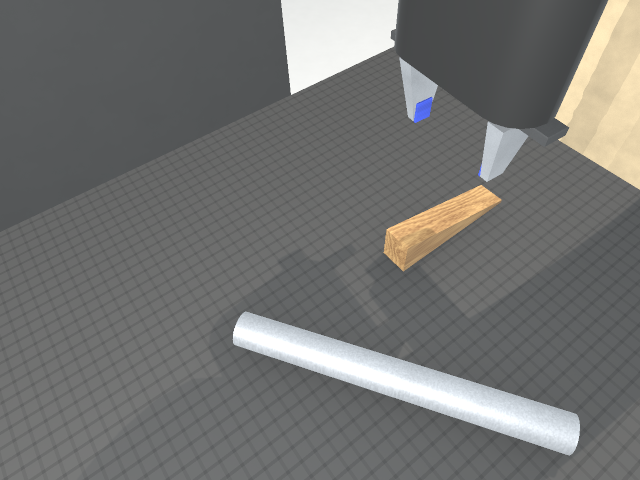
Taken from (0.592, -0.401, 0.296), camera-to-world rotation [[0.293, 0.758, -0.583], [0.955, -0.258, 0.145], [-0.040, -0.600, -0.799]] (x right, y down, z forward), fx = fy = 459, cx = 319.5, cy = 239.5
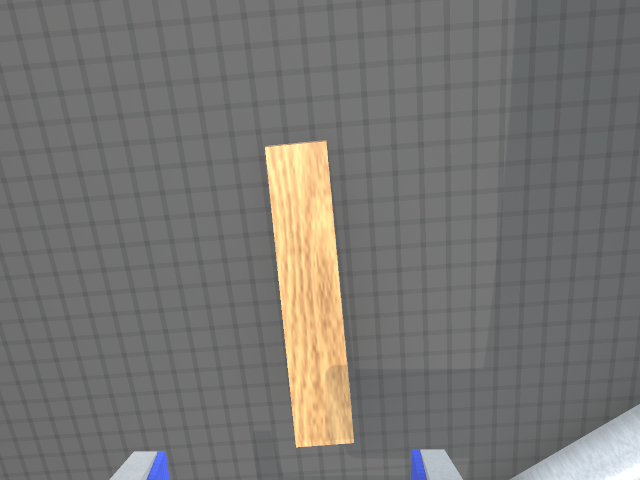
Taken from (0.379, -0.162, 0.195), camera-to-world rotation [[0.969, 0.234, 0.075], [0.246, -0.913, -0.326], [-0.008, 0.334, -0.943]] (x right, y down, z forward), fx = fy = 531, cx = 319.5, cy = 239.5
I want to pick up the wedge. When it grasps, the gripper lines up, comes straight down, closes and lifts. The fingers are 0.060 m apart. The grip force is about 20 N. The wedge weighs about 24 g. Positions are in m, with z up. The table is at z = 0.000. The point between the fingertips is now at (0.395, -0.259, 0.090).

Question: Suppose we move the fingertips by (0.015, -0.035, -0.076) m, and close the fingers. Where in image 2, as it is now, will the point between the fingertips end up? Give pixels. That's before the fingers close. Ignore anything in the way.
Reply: (316, 404)

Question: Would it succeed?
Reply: Yes

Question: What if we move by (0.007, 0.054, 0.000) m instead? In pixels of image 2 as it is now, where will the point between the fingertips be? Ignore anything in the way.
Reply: (376, 284)

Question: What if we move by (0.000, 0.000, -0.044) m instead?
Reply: (298, 368)
